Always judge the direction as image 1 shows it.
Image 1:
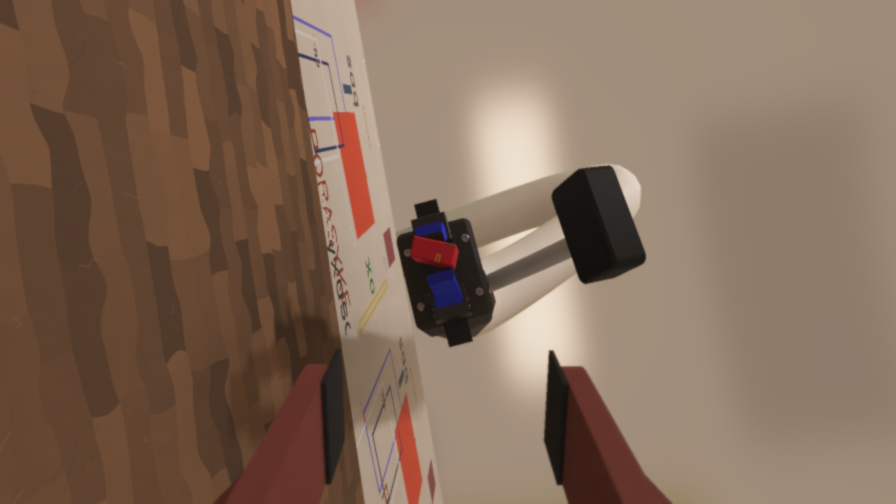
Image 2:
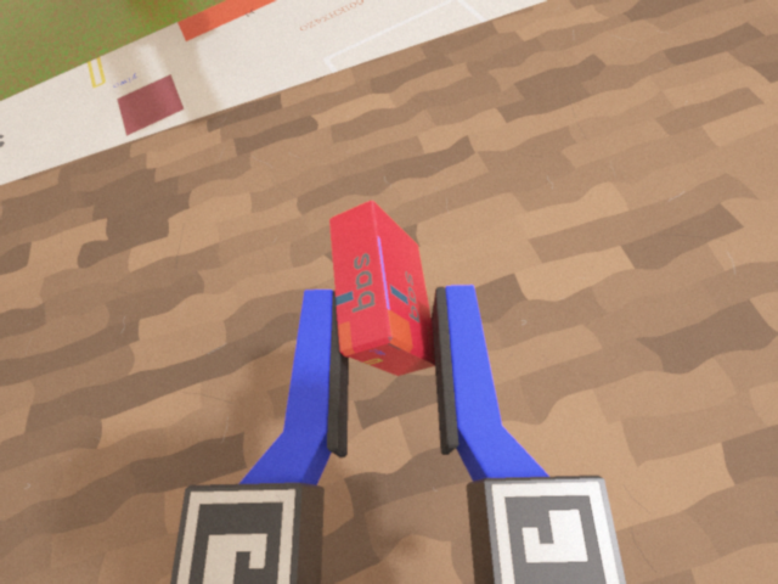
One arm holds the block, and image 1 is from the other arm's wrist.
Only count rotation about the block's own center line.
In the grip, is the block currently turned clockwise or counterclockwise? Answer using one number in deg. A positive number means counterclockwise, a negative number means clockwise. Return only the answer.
-27
